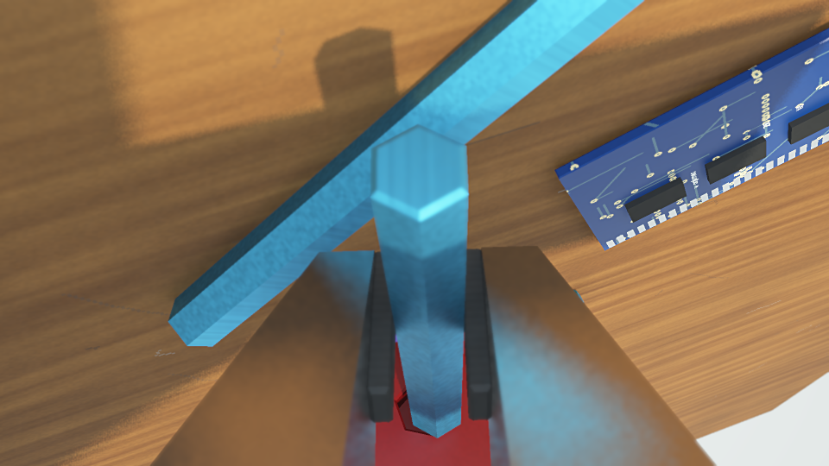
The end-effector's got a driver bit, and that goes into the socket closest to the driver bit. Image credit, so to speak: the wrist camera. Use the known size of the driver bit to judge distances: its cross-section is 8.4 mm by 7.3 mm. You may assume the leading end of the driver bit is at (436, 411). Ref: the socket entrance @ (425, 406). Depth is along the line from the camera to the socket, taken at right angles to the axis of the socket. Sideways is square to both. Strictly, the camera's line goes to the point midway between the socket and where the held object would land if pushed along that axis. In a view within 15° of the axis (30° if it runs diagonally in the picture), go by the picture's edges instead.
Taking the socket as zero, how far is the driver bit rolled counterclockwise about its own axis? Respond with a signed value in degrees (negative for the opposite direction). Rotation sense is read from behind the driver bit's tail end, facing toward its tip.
-19

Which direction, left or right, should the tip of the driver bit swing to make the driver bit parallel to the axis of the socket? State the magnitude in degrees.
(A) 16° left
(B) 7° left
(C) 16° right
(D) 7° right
B

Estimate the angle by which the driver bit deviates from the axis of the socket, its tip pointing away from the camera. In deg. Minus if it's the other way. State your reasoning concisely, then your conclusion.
Tip at (436, 411)
50 mm back along its center line: (427, 292)
If it were straight, that would be at (511, 268)
The difference has a component of 55.0 px toward the camera
At about 8.59 px/mm, that's 55.0 / 8.59 = 6.4 mm
Its tail end leans asin(6.4 / 50) = 7° that way, so its tip points away from the camera
Answer: 7

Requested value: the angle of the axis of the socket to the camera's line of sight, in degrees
19°

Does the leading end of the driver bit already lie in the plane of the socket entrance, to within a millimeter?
Yes

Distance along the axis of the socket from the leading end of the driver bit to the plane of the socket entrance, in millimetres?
0.8 mm

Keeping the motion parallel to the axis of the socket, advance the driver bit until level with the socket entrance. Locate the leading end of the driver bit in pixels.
(435, 413)

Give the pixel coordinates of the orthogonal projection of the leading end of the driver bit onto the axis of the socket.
(426, 404)

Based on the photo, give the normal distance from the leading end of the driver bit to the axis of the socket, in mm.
1.9 mm
